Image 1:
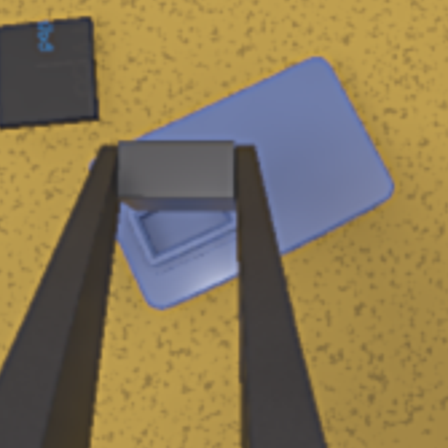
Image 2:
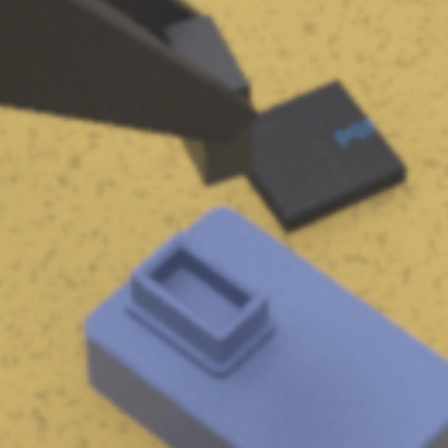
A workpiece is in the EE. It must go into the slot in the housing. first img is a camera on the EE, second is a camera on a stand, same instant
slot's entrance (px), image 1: (183, 218)
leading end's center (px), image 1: (185, 187)
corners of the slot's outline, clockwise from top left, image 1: (138, 216), (210, 183), (228, 219), (155, 253)
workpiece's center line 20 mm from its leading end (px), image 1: (179, 176)
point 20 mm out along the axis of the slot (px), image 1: (179, 210)
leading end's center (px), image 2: (209, 145)
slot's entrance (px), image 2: (200, 283)
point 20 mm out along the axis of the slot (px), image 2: (200, 233)
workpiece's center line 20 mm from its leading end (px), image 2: (207, 86)
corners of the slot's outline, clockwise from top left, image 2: (147, 272), (181, 242), (253, 294), (219, 325)
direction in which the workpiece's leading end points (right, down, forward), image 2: [-0.03, 0.61, 0.79]
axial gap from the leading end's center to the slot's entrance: 56 mm
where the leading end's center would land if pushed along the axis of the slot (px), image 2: (209, 293)
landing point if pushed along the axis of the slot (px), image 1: (195, 214)

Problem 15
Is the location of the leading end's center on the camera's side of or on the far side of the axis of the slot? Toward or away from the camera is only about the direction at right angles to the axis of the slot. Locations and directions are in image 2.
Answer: camera's side

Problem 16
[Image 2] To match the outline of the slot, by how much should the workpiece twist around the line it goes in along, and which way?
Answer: Anticlockwise, 25.5°.

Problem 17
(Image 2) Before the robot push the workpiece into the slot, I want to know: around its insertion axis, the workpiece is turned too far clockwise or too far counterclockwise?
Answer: Too far clockwise

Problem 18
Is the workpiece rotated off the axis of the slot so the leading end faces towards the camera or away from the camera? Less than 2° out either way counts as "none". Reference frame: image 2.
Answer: none

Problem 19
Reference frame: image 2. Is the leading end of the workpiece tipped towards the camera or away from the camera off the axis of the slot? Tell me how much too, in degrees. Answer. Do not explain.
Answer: 0.1° towards

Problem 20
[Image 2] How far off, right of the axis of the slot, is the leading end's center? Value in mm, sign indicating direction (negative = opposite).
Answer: 2

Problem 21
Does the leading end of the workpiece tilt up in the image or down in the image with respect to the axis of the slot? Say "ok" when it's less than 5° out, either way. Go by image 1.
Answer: ok

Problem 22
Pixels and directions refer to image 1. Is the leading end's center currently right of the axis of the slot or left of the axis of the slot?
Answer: right

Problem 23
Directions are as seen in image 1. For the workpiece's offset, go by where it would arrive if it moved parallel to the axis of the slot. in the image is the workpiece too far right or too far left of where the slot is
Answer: too far right
